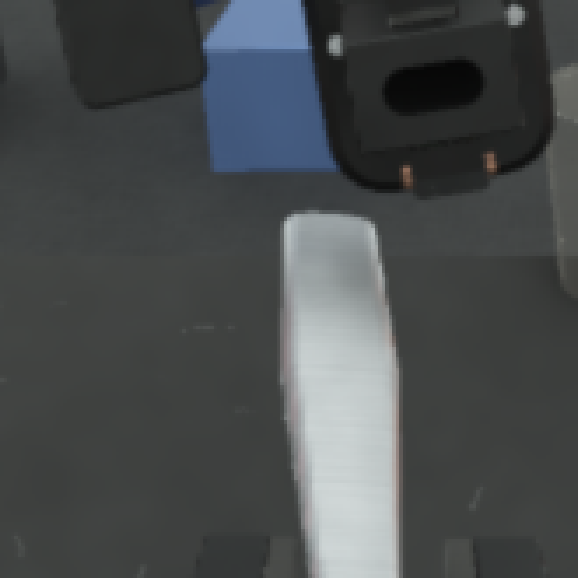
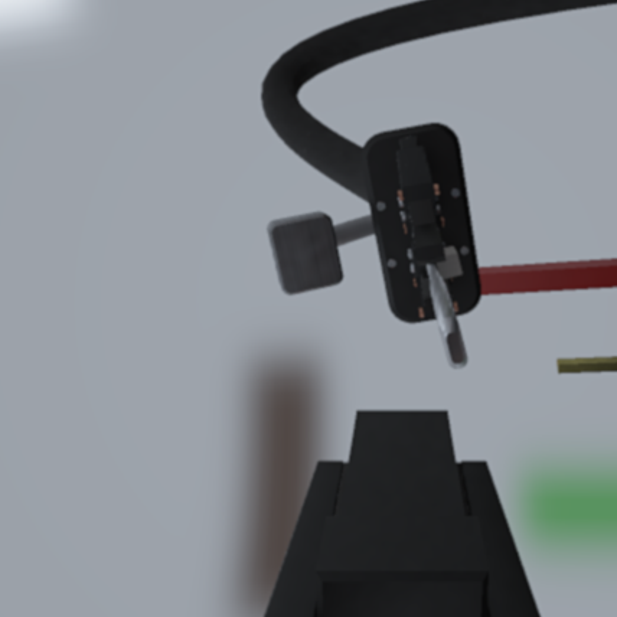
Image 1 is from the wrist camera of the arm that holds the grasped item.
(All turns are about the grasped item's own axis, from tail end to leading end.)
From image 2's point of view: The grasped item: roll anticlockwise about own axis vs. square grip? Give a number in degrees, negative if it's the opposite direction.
5
